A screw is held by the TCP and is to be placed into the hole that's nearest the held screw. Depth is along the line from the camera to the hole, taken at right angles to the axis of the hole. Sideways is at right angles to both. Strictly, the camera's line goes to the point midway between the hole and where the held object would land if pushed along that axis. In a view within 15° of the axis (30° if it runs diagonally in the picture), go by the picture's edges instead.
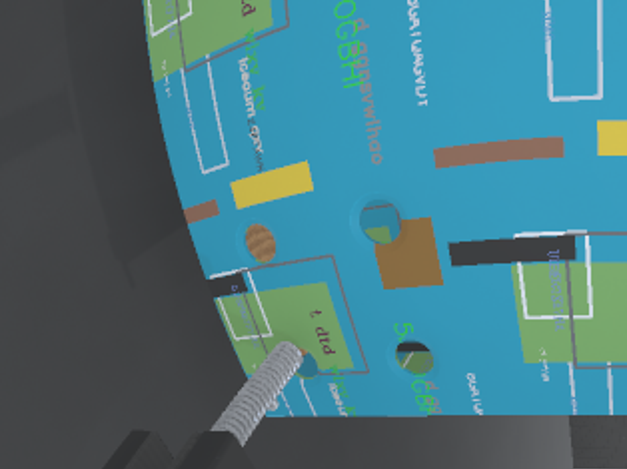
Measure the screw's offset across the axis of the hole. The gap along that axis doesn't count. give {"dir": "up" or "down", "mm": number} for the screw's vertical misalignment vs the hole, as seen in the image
{"dir": "up", "mm": 4.0}

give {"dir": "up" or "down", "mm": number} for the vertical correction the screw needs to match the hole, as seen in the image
{"dir": "down", "mm": 4.0}

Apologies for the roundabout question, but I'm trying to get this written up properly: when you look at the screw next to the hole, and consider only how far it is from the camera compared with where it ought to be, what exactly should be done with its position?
Move it farther from the camera

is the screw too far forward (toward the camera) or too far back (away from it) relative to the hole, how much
too far forward, 2.9 mm
